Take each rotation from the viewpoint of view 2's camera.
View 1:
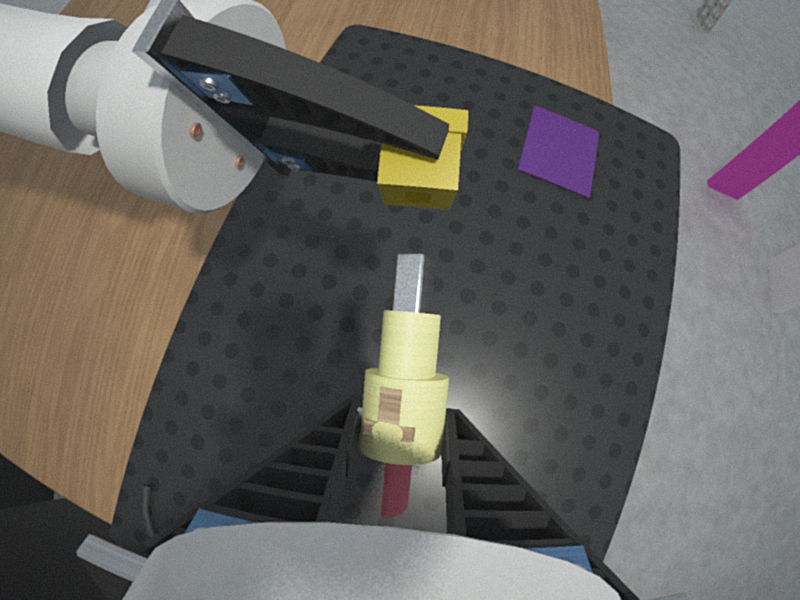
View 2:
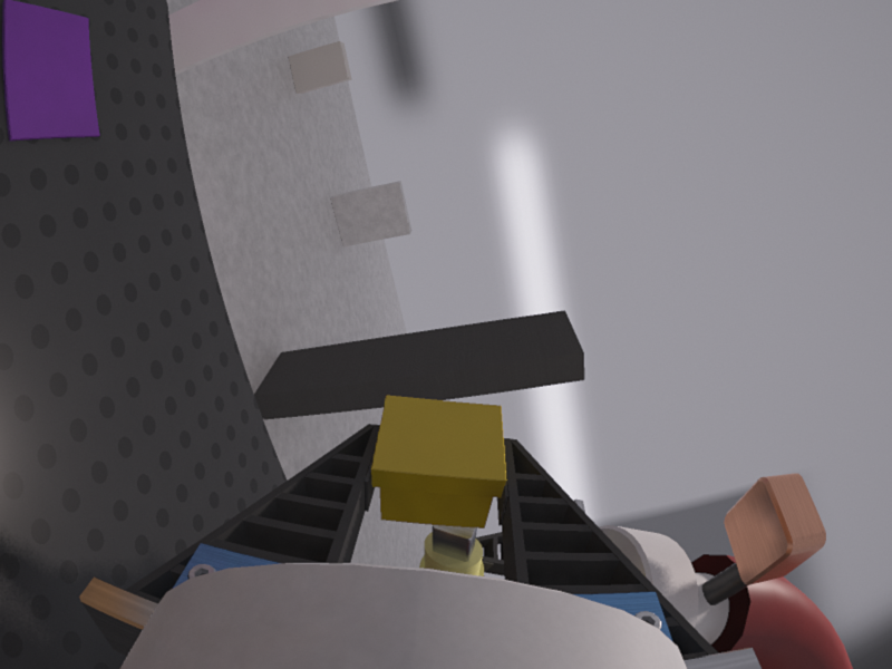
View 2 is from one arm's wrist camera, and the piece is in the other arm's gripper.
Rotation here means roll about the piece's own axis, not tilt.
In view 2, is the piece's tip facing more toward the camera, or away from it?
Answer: Toward

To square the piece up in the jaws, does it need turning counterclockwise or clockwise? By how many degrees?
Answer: 18 degrees counterclockwise
